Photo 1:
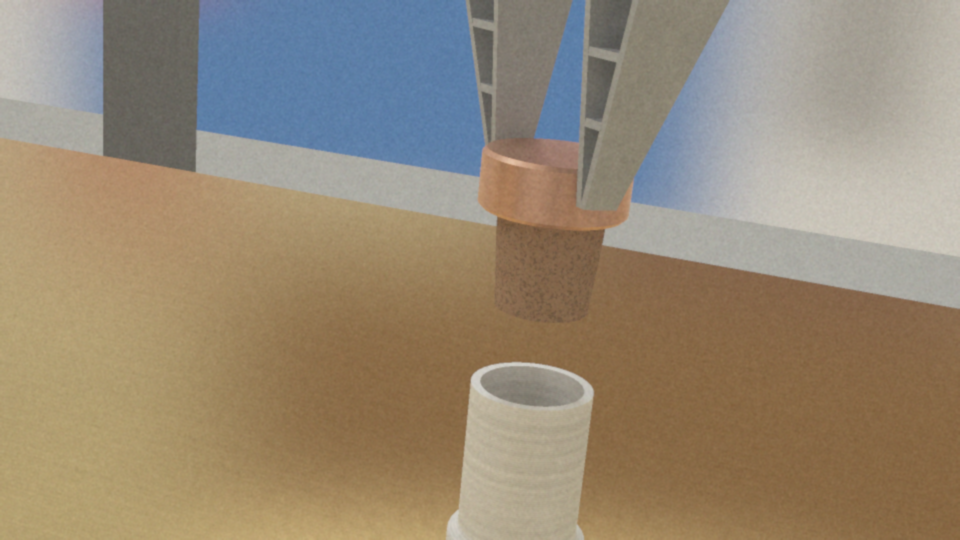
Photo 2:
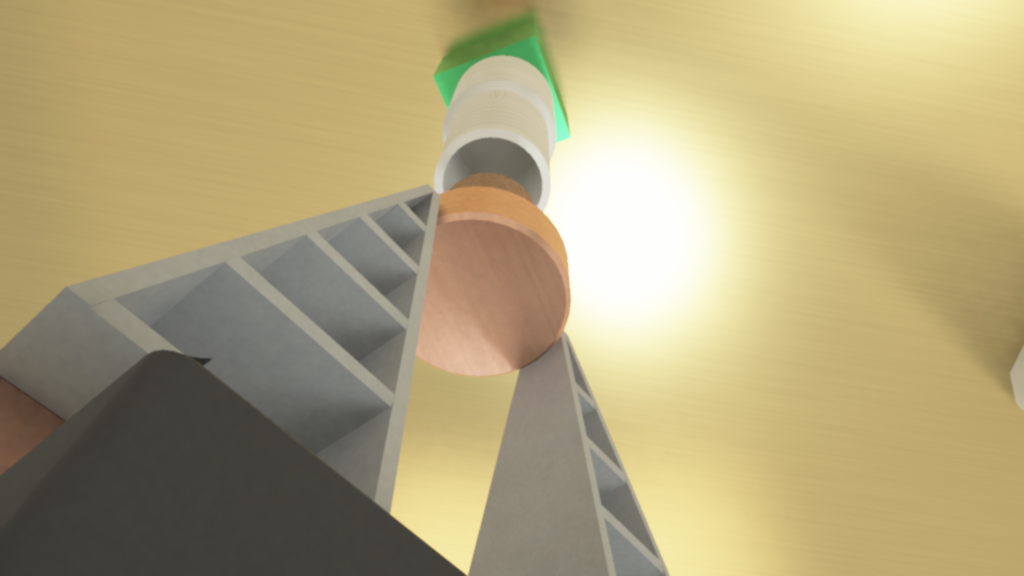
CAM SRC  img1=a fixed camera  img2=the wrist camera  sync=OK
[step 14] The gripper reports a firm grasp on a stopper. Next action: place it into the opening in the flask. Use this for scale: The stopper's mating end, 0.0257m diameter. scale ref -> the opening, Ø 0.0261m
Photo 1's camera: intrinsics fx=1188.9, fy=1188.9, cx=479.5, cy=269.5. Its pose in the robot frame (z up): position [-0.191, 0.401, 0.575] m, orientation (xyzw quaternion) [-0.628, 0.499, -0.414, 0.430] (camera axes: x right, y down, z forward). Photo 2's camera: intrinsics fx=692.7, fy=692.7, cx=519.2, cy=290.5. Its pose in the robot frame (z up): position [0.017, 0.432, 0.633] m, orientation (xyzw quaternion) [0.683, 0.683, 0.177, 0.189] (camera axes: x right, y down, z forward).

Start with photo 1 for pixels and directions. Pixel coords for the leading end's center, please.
x=540, y=306
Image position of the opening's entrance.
x=532, y=385
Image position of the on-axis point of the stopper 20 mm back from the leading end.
x=550, y=227
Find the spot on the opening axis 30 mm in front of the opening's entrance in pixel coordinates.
x=545, y=270
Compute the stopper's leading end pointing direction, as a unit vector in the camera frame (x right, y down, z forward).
[-0.10, 0.95, 0.29]
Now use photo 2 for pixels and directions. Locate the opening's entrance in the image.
x=492, y=186
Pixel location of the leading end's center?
x=488, y=218
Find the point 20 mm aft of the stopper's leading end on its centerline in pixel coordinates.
x=482, y=258
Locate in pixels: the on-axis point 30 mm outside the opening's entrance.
x=485, y=235
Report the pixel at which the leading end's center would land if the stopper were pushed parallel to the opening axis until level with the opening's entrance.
x=492, y=186
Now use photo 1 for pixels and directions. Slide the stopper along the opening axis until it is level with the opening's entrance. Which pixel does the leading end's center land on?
x=532, y=385
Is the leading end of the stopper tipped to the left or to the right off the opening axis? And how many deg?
0°
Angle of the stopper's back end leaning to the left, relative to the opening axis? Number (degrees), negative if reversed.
0
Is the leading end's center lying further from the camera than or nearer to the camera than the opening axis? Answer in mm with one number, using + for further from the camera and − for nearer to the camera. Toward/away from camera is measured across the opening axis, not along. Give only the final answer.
0
